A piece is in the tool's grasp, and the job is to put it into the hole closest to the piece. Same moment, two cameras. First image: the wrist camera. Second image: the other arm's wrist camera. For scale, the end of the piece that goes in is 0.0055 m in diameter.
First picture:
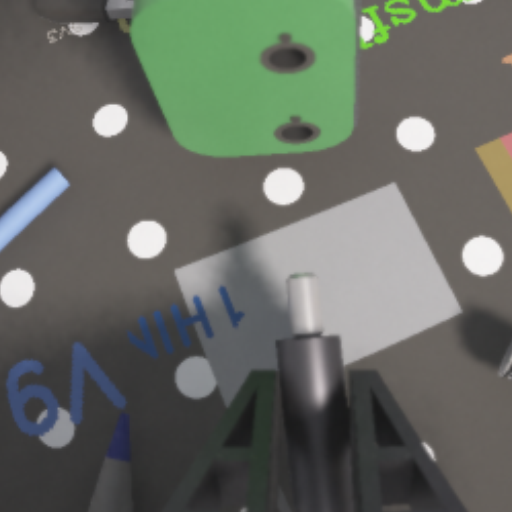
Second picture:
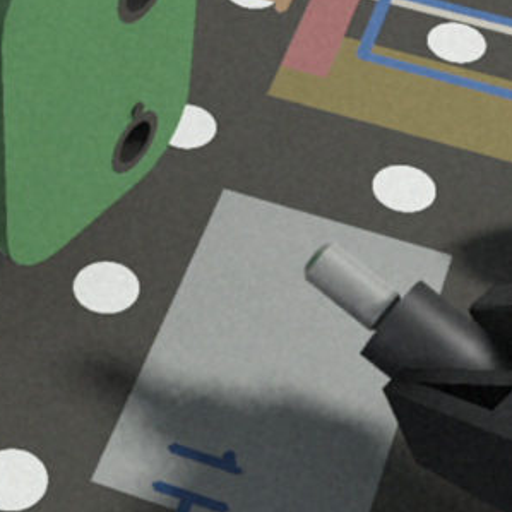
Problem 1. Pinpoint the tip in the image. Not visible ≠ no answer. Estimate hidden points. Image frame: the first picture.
(301, 273)
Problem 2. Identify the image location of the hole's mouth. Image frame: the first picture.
(297, 133)
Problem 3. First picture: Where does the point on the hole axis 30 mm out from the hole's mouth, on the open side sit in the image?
(306, 289)
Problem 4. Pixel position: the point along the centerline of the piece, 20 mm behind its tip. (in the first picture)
(313, 390)
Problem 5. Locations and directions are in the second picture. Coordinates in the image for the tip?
(314, 256)
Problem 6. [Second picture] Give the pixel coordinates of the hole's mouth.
(134, 142)
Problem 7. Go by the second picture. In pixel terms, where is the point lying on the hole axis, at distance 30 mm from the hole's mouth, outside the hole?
(336, 267)
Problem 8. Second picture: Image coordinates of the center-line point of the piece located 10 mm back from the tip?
(383, 311)
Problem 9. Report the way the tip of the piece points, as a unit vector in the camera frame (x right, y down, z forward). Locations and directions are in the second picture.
[-0.74, -0.62, 0.26]
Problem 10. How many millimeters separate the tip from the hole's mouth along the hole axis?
27.3 mm
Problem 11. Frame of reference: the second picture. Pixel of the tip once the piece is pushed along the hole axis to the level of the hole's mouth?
(131, 142)
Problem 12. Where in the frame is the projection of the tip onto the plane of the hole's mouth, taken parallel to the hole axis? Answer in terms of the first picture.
(294, 132)
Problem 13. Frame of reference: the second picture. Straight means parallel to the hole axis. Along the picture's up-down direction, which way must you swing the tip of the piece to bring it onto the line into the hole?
Downward
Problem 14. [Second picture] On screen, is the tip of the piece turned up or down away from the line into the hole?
up
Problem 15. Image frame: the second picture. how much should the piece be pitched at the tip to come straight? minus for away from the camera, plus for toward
-11.0°
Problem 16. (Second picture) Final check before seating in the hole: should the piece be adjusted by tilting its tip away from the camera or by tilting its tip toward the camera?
It should be adjusted by tilting its tip 11.0° away from the camera.
